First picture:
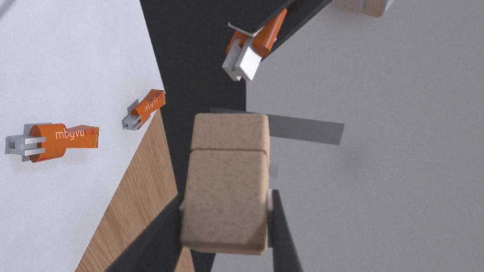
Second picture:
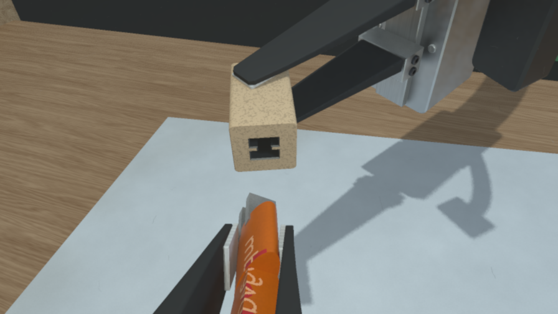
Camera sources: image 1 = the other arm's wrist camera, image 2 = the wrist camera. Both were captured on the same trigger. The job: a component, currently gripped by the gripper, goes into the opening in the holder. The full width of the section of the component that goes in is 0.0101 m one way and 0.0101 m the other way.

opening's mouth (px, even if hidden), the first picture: (235, 128)
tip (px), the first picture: (236, 73)
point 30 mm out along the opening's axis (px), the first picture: (239, 64)
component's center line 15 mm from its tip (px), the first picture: (248, 47)
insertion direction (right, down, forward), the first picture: [-0.06, 0.92, -0.39]
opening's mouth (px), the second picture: (264, 148)
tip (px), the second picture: (257, 207)
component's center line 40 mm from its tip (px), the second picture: (256, 293)
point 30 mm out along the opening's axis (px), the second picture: (268, 208)
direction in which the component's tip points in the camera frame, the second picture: [-0.04, -0.47, 0.88]
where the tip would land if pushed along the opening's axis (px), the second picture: (255, 152)
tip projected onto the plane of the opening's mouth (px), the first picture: (232, 132)

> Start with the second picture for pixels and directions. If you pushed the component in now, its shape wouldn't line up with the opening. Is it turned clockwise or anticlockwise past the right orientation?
It's turned clockwise past it.

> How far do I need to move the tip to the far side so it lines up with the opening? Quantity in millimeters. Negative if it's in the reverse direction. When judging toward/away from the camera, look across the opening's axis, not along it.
-1.8

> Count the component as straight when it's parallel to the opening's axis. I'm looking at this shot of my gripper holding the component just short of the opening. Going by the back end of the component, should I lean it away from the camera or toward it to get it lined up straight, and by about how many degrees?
Away from the camera, 18°

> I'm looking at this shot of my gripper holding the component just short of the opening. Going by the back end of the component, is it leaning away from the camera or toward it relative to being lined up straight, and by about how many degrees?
Toward the camera, 18°

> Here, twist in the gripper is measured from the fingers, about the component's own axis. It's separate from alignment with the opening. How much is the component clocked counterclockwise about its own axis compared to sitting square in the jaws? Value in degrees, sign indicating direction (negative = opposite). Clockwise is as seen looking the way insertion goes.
-24

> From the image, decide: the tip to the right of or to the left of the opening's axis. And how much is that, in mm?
left, 3.8 mm

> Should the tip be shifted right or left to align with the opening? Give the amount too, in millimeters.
right, 3.8 mm
